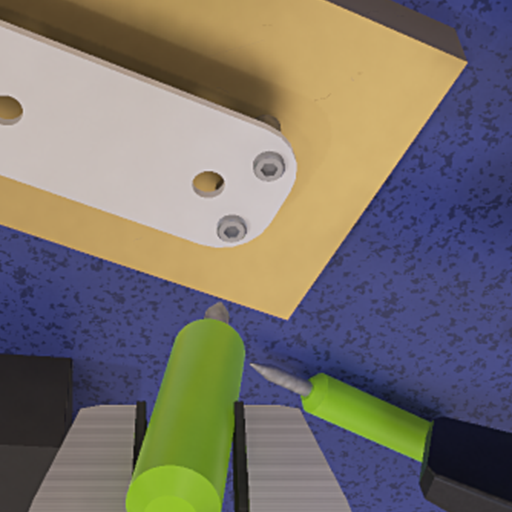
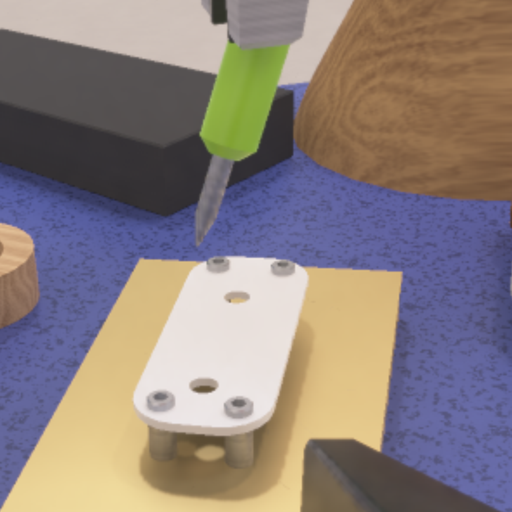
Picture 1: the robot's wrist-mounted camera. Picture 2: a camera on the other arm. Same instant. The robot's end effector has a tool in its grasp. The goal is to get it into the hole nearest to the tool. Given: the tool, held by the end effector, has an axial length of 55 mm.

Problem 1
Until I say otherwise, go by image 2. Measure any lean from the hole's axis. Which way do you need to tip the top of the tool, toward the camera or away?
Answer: toward
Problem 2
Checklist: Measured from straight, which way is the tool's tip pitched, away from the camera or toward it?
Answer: The tip is pitched 11° toward the camera.
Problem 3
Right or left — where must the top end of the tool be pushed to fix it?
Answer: It must be pushed to the left.
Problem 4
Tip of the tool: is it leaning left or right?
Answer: Left.
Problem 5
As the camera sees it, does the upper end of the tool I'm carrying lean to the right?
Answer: Yes
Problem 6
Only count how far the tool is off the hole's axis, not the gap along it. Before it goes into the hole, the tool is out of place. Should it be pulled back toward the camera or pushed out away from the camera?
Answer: Pushed out
